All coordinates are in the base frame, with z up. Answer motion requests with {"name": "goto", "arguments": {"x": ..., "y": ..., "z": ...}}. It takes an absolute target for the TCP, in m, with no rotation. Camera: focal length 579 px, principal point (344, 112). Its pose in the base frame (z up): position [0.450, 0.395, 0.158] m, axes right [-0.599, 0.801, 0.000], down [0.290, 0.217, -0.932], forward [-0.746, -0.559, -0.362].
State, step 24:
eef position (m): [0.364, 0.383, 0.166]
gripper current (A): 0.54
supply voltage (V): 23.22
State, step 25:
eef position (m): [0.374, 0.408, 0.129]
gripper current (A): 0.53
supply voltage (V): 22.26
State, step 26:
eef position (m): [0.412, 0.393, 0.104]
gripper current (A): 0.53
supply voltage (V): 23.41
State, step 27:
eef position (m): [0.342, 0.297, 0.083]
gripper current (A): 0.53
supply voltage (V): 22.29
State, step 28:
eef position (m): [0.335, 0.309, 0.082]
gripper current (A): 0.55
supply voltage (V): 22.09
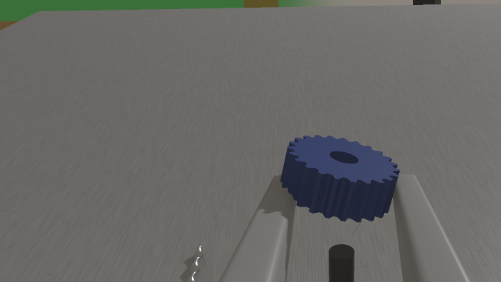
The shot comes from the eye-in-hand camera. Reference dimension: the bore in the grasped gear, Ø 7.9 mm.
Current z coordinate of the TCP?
0.082
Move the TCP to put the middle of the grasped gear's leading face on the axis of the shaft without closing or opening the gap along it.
{"name": "goto", "arguments": {"x": 0.337, "y": 0.313, "z": 0.082}}
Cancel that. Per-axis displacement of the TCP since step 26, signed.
[-0.077, -0.084, -0.022]
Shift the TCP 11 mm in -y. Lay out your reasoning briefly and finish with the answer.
Now at [0.335, 0.309, 0.082]
Move by [0.000, -0.011, 0.000]
x: 0.335 + 0.000 = 0.335
y: 0.309 - 0.011 = 0.298
z: 0.082 + 0.000 = 0.082
Final answer: {"name": "goto", "arguments": {"x": 0.335, "y": 0.298, "z": 0.082}}
